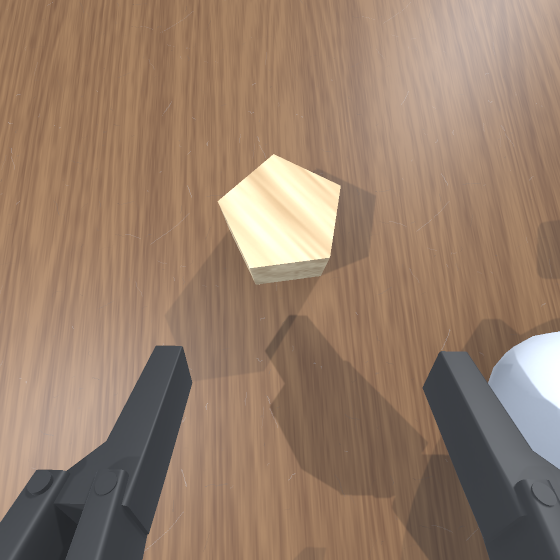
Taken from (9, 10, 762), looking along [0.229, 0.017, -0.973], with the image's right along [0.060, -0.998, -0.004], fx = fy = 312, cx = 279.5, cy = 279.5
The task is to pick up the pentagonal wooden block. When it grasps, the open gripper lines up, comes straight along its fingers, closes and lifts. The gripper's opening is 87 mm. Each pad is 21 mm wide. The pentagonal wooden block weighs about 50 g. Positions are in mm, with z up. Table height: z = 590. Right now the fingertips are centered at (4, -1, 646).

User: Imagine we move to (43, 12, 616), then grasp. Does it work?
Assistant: No

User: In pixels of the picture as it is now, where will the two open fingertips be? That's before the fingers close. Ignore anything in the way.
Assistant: (191, 279) and (371, 282)

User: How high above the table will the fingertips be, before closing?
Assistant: 26 mm

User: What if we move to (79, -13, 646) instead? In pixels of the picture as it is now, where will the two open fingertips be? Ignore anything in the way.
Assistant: (241, 182) and (452, 186)

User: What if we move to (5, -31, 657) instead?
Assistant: (271, 370) and (542, 375)
